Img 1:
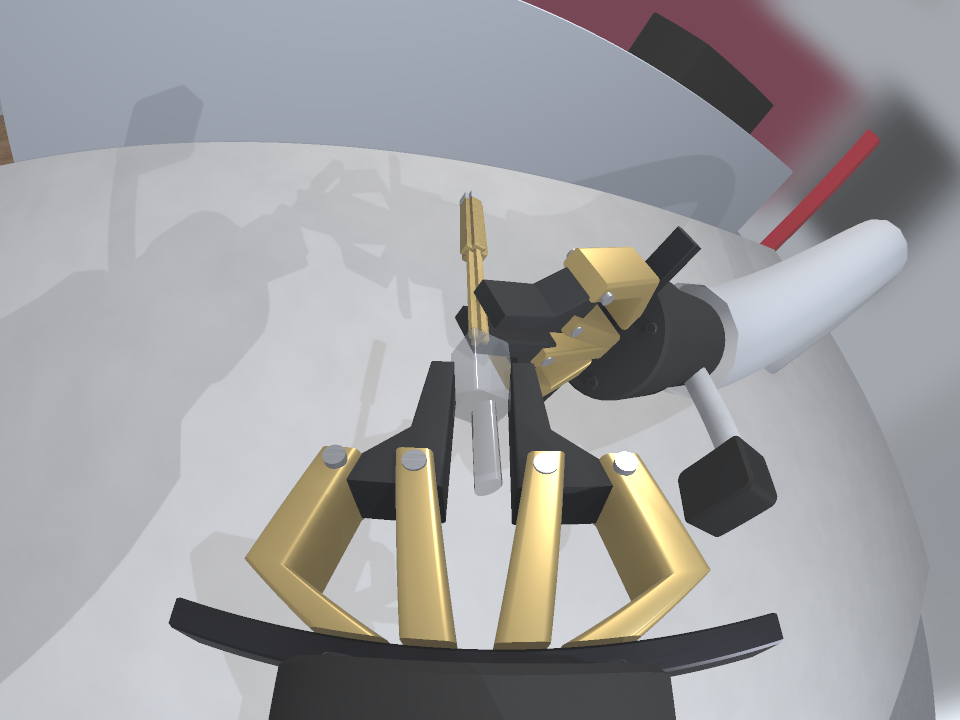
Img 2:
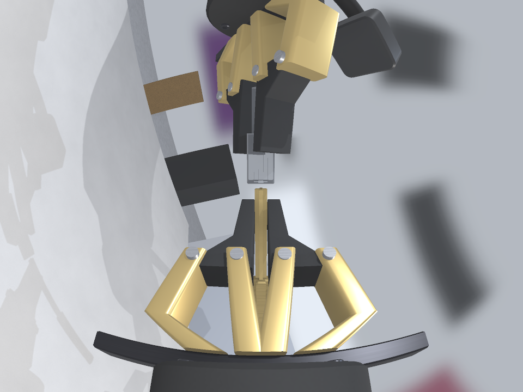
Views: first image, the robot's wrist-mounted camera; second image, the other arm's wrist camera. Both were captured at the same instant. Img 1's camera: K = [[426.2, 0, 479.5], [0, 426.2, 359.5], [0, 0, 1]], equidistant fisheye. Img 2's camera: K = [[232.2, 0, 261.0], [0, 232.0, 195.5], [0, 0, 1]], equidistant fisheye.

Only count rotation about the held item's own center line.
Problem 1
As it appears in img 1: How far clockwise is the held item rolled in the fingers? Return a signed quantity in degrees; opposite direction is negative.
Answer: 32
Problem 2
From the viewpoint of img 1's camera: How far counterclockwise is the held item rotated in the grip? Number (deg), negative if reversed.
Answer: -32
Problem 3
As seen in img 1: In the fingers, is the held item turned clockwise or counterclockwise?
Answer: clockwise
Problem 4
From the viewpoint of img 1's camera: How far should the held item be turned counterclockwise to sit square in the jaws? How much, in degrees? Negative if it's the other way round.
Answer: 32
